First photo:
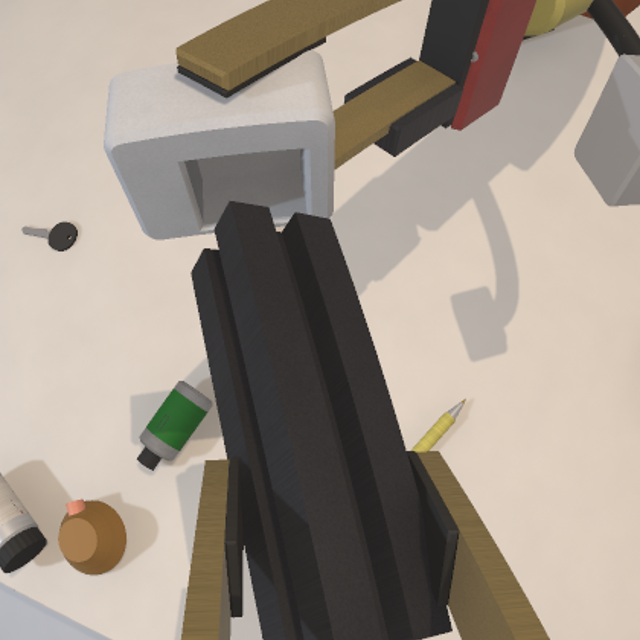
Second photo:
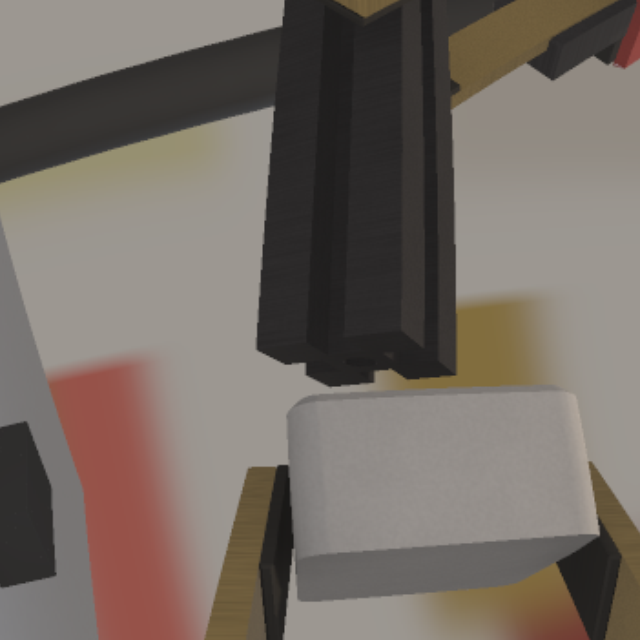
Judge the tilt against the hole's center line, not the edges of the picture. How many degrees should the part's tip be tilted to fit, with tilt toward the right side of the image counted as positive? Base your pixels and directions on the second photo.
7°

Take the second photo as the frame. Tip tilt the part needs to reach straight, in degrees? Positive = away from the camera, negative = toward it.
-8°

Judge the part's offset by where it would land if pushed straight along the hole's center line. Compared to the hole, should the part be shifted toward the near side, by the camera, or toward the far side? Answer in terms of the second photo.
Toward the far side, 1.9 mm.

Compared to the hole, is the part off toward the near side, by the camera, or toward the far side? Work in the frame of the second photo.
Toward the near side, 1.9 mm.

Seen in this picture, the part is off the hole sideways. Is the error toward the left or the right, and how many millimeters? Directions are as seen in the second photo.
Toward the left, 5.5 mm

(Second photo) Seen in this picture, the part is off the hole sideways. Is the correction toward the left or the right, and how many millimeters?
Toward the right, 5.5 mm

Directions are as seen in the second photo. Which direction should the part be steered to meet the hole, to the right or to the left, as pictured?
It should be steered to the right.
